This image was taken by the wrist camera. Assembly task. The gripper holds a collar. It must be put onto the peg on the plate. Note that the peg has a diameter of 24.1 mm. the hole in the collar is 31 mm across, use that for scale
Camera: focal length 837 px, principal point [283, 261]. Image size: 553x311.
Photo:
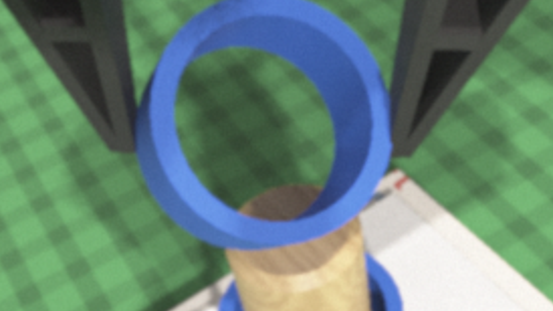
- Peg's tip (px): [291, 228]
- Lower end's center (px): [247, 138]
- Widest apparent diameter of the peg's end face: 116 px
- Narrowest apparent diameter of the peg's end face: 89 px
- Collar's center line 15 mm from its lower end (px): [274, 119]
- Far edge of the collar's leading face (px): [250, 27]
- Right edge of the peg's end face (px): [348, 216]
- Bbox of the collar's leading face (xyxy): [134, 26, 351, 250]
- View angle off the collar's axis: 19 degrees
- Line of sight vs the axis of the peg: 40 degrees
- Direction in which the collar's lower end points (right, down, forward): [-0.31, 0.04, 0.95]
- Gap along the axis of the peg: 14 mm
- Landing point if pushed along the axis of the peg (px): [261, 194]
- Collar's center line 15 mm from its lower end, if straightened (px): [231, 68]

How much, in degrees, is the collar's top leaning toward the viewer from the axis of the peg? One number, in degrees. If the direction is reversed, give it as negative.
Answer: 39

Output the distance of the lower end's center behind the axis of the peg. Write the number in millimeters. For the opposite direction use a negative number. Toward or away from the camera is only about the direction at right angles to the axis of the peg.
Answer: 9

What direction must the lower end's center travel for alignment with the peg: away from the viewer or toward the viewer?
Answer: Toward

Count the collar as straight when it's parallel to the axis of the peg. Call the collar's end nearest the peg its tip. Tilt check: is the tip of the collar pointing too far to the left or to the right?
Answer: left

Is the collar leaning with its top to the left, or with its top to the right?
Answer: Top to the right
